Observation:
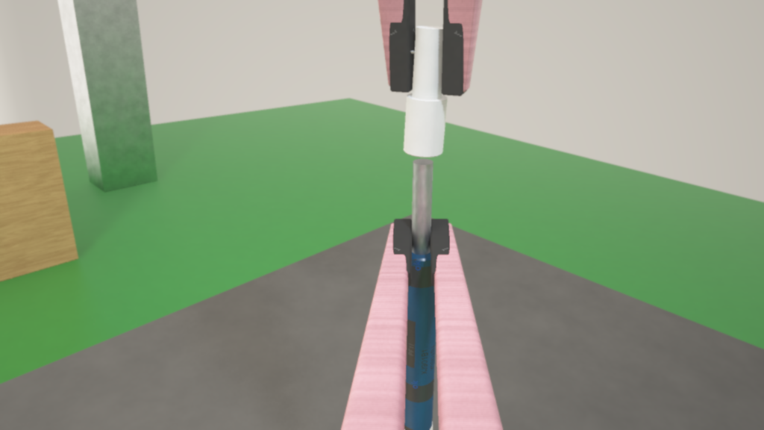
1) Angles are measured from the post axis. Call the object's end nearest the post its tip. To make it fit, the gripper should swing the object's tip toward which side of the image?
Right
